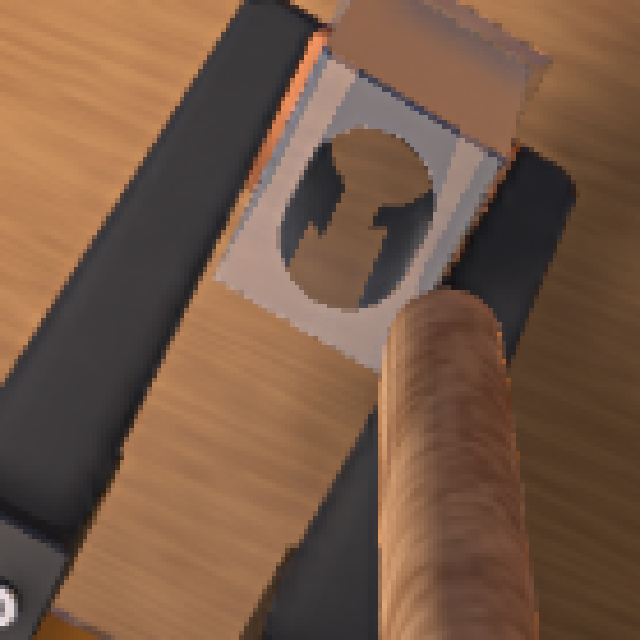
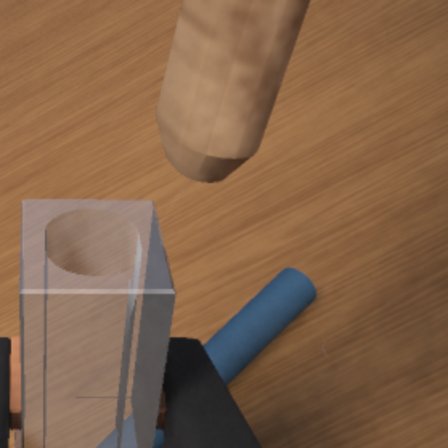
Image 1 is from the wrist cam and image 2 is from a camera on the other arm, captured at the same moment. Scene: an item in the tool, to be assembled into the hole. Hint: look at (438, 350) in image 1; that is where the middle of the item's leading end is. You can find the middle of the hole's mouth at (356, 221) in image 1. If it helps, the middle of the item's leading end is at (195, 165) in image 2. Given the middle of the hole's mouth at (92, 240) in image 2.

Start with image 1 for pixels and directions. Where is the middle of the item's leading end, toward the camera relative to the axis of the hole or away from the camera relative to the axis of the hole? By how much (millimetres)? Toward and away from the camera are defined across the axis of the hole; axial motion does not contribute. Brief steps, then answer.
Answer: Image 1: leading end at (438, 350), hole at (356, 221)
Image 2: leading end at (195, 165), hole at (92, 240)
Let g be the gap along the axis, d the offset away from image 1's camera, and s the offset to the right in image 1
s ≈ 9.9 mm
In image 1 it looks 5.9 mm out along the axis: 0.27 g + 0.96 d - 0.09 s = 5.9
In image 2 it looks 8.5 mm out along the axis: 0.86 g - 0.5 d + 0.12 s = 8.5
Solving: g = 10.8 mm, d = 4.0 mm
So: 4.0 mm away

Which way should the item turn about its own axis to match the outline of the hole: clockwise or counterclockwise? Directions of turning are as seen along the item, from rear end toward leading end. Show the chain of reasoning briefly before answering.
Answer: Across its leading end, its midline runs from (404, 343) to (471, 357)
Matched to the hole, that would run from (408, 334) to (467, 366)
So it's rolled about 17° counterclockwise
So: Clockwise

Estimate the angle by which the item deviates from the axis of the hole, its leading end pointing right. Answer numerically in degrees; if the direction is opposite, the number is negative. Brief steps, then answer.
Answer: Leading end at (438, 350)
30 mm back along its center line: (448, 510)
If it were straight, that would be at (401, 482)
The difference has a component of 53.9 px right
At about 14.15 px/mm, that's 53.9 / 14.15 = 3.8 mm
Its rear end leans asin(3.8 / 30) = 7° that way, so its leading end points left
So: -7

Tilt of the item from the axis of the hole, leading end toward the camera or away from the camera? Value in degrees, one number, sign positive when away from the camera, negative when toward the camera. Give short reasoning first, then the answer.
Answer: Leading end at (438, 350)
30 mm back along its center line: (448, 510)
If it were straight, that would be at (401, 482)
The difference has a component of 9.7 px away from the camera
At about 13.63 px/mm, that's 9.7 / 13.63 = 0.7 mm
Its rear end leans asin(0.7 / 30) = 1° that way, so its leading end points toward the camera
So: -1

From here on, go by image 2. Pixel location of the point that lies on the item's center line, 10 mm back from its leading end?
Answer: (222, 71)

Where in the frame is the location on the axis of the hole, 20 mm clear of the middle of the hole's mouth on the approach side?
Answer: (102, 69)

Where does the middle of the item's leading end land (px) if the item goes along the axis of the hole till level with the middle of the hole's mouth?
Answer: (182, 251)

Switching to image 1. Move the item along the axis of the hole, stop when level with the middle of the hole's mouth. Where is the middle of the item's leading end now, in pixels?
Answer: (449, 311)
